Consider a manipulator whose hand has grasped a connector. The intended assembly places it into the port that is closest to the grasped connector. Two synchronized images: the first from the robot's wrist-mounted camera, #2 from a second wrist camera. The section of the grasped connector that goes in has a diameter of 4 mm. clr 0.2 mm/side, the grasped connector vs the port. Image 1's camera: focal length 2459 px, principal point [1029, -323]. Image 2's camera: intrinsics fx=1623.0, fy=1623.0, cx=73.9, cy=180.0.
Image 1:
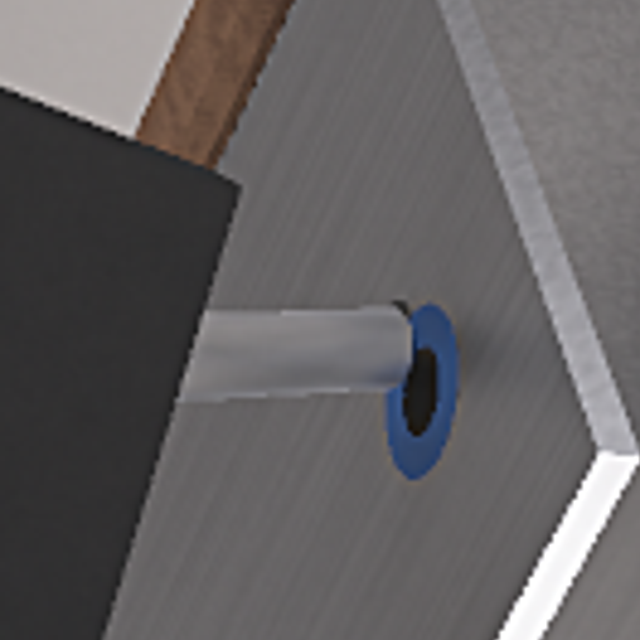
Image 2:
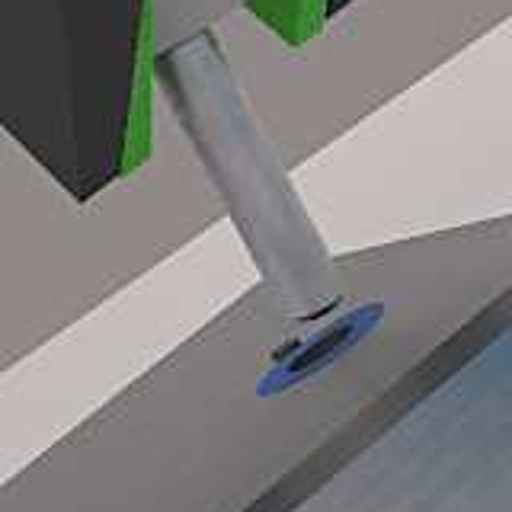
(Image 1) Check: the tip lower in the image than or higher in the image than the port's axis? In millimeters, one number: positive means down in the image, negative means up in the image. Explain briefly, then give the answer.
Tip at [400, 348], port at [421, 390]
Gap along the axis ≈ 1.6 mm
Pushed straight in, it lands at [429, 349]
Its miss has a component of 41.9 px up in the image
Scale that way ≈ 20.26 px/mm
Offset = 41.9 / 20.26 = 2.1 mm
Answer: -2.1
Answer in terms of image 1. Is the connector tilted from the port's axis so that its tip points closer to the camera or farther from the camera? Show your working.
If it were straight, the connector would be seen about 67° from end-on
It's seen about 56° from end-on
Its tail end leans 67 - 56 = 11° closer to the camera, so its tip points farther from the camera
Answer: farther
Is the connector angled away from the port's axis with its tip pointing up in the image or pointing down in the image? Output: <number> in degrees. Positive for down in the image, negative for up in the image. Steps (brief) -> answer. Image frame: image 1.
Tip at [400, 348]
10 mm back along its center line: [222, 355]
If it were straight, that would be at [207, 339]
The difference has a component of 16.4 px down in the image
At about 21.49 px/mm, that's 16.4 / 21.49 = 0.8 mm
Its tail end leans asin(0.8 / 10) = 5° that way, so its tip points up in the image
Answer: -5
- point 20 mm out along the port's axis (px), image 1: [21, 376]
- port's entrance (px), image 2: [320, 349]
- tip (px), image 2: [319, 309]
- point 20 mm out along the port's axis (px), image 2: [111, 59]
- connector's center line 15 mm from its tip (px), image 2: [196, 80]
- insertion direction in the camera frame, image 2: [0.59, 0.81, 0.03]
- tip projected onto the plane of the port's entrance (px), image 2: [335, 331]
